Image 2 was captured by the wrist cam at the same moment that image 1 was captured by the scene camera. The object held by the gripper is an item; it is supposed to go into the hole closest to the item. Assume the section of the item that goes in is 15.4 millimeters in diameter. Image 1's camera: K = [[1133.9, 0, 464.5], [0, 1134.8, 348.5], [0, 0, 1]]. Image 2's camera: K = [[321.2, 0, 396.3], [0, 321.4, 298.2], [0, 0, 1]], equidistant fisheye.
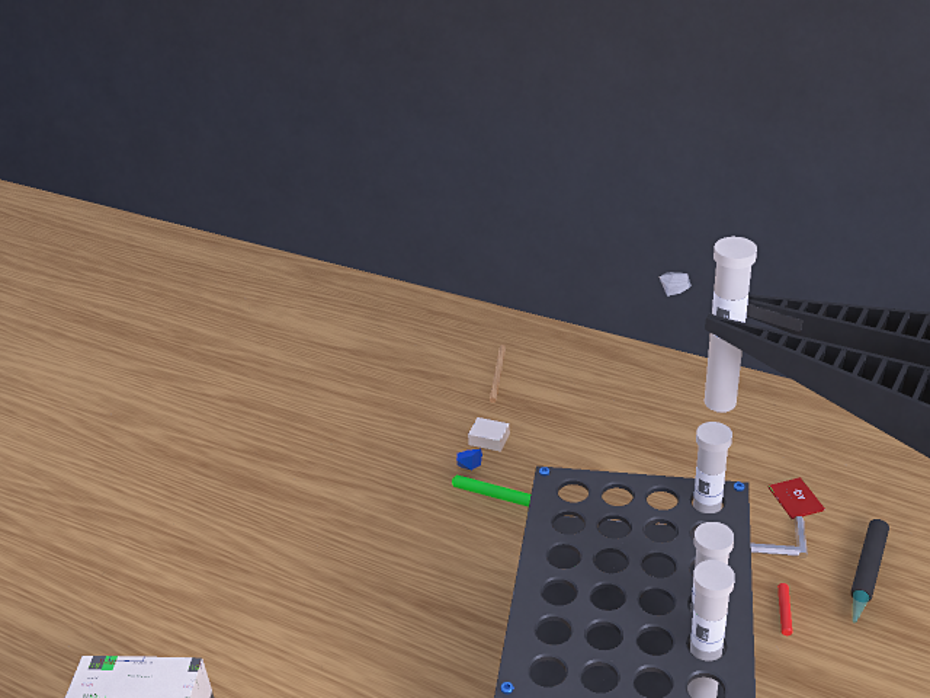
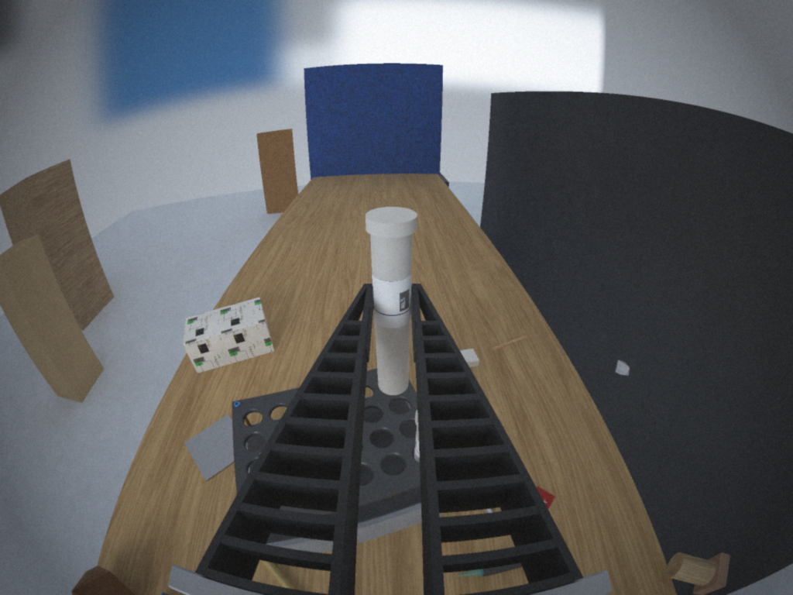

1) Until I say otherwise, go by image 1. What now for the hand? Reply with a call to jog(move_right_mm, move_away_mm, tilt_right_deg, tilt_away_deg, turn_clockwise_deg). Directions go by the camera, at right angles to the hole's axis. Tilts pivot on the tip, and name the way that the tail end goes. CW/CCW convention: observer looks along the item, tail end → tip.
jog(0.3, -0.7, 0, 0, 0)
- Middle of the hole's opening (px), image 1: (707, 533)
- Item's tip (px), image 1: (720, 403)
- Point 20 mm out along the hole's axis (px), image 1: (710, 506)
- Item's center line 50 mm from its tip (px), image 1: (728, 320)
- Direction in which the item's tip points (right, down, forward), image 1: [0.06, 0.80, 0.60]
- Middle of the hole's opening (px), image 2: (393, 463)
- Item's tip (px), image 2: (393, 384)
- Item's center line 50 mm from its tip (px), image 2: (392, 305)
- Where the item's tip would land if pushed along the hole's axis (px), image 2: (394, 463)
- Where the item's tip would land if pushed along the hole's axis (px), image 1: (707, 532)
